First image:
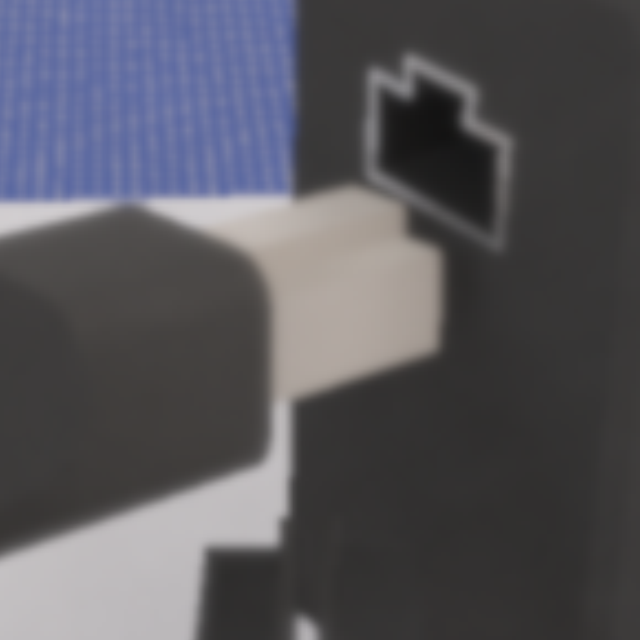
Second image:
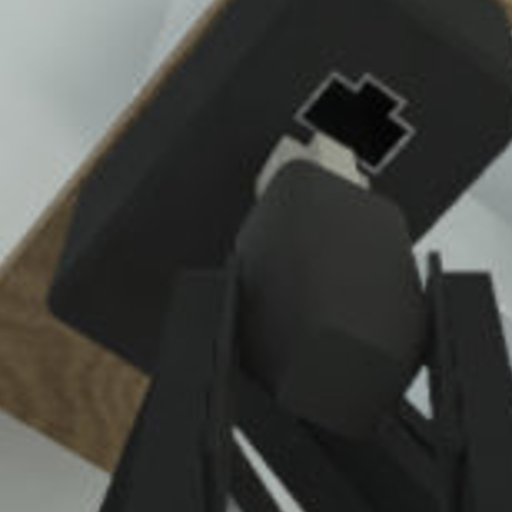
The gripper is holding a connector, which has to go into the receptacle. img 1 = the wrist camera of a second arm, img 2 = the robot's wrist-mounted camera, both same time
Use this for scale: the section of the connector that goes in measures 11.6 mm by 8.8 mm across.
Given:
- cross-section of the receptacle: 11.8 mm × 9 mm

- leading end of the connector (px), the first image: [380, 275]
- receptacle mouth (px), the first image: [435, 158]
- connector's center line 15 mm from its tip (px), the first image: [196, 330]
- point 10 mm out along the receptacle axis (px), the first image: [315, 204]
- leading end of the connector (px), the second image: [311, 177]
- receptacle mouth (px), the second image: [355, 123]
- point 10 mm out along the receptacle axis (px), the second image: [357, 160]
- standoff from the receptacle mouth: 4 mm
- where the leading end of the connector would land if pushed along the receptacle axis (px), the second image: [311, 164]
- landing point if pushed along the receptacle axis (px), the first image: [422, 257]

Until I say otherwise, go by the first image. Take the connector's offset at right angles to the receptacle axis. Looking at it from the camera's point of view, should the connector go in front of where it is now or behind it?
front

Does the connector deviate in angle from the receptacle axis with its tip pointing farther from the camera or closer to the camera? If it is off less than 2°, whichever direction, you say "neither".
farther

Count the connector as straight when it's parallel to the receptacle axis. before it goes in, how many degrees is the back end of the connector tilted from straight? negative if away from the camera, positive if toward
+3°

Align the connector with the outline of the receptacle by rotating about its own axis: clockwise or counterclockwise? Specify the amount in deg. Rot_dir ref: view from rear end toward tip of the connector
8° clockwise

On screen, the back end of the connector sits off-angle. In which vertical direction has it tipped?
Up

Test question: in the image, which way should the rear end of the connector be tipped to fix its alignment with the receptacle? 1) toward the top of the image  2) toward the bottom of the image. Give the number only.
2
